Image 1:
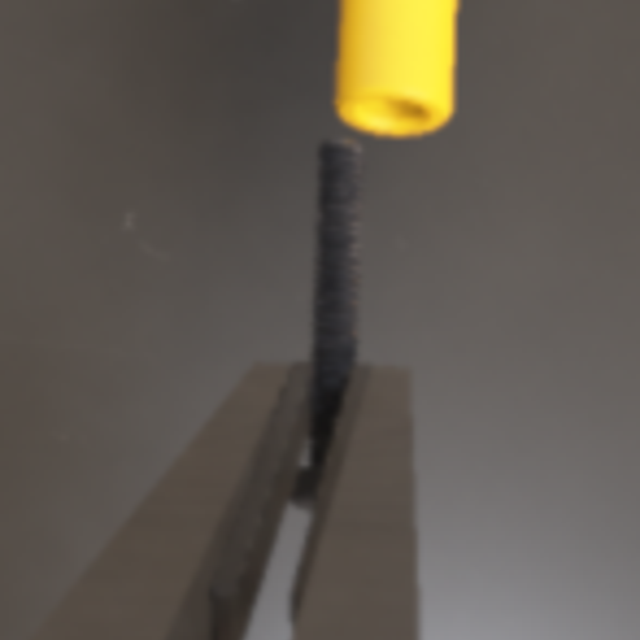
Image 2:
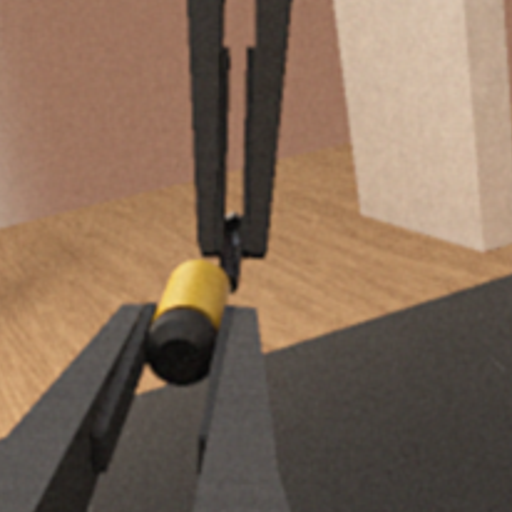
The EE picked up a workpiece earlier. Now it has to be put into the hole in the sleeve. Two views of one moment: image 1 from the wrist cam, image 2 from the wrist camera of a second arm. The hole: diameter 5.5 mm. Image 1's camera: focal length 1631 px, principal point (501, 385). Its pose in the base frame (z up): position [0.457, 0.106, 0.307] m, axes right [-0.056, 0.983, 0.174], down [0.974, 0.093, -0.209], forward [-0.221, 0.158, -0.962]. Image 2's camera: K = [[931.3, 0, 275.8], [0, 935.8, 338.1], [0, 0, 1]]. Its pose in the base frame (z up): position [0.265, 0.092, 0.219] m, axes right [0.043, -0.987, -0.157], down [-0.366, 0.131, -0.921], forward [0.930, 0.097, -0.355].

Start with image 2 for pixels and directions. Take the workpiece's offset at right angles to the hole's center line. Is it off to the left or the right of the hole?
right
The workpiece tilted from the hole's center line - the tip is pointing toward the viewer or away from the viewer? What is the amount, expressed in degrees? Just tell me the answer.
away, 1°
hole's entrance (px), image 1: (392, 114)
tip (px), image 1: (341, 147)
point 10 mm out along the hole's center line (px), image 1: (387, 225)
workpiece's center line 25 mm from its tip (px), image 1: (331, 433)
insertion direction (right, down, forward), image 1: [0.03, -0.97, 0.23]
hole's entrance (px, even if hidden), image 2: (199, 288)
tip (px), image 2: (227, 284)
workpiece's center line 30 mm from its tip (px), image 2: (234, 230)
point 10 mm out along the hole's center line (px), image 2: (205, 269)
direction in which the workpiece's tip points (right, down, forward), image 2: [0.00, 0.40, -0.92]
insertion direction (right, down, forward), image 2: [-0.02, 0.37, -0.93]
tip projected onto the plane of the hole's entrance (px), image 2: (226, 290)
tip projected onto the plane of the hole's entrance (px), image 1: (343, 113)
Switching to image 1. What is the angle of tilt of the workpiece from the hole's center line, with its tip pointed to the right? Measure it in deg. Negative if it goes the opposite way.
-1
